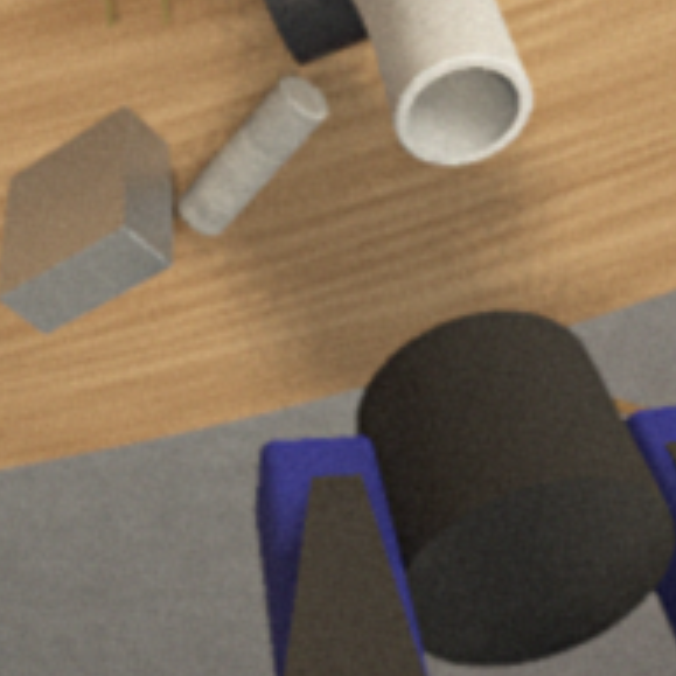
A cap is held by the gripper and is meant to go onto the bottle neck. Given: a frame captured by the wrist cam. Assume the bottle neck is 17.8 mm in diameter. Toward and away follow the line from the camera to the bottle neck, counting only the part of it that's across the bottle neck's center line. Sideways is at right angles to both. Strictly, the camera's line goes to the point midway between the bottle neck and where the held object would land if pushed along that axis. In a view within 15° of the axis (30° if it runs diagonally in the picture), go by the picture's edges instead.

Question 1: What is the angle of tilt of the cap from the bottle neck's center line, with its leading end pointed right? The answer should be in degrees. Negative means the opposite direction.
-5

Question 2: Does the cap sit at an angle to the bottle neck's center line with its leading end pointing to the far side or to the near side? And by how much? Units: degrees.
far side, 12°

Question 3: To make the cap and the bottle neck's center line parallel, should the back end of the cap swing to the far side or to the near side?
far side
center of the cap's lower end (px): (476, 406)
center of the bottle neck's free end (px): (464, 113)
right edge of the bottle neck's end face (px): (531, 91)
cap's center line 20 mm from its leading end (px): (529, 552)
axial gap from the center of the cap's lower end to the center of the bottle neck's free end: 44.8 mm
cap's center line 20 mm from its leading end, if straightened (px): (516, 582)
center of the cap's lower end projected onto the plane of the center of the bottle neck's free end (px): (401, 115)
